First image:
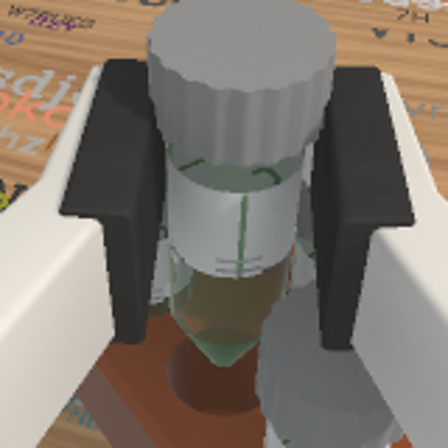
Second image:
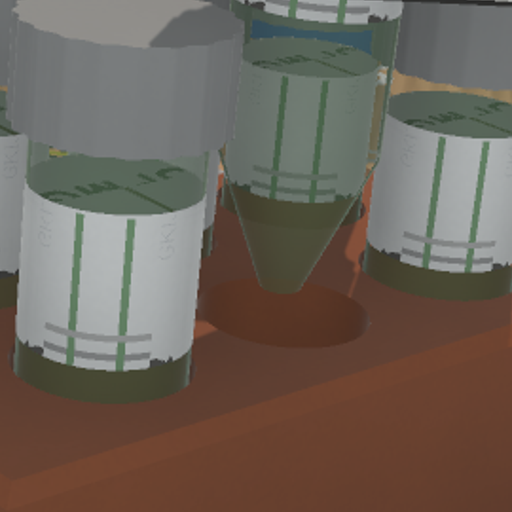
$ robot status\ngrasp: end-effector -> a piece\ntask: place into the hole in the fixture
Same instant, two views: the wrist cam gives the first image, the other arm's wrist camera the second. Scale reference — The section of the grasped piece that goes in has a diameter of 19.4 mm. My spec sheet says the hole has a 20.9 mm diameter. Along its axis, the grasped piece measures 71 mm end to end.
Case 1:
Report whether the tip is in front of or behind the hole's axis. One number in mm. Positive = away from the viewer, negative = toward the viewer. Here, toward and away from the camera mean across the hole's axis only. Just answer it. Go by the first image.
0.8
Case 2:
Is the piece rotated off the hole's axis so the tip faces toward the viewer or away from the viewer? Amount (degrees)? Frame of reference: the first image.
Away, 1 degree
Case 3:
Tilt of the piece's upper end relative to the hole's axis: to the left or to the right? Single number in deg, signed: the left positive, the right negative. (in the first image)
-1
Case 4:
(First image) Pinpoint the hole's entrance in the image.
[223, 369]
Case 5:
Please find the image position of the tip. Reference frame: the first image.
[223, 356]
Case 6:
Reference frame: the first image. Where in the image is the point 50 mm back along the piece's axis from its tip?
[235, 158]
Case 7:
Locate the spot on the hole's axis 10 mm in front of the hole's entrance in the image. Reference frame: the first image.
[224, 339]
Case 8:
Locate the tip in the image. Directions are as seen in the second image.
[279, 286]
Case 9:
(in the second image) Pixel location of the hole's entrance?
[283, 311]
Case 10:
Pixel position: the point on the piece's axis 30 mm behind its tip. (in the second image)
[310, 43]
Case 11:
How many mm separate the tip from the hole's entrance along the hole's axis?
3.3 mm
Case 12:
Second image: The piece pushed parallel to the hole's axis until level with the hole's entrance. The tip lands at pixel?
[276, 311]
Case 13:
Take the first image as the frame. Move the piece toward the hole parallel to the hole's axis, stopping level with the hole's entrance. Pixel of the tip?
[222, 366]
